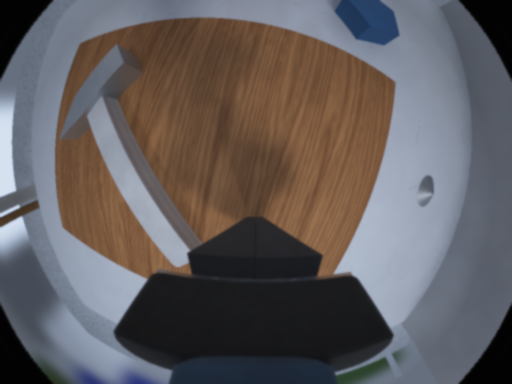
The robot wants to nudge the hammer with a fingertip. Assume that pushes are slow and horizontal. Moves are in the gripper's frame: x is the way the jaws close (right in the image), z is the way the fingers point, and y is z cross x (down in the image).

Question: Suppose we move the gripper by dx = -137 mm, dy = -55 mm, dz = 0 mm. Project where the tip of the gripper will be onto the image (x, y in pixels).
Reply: [115, 163]

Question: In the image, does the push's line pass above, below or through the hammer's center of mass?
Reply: Below it

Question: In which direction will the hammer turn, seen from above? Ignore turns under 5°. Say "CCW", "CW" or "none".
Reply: CW
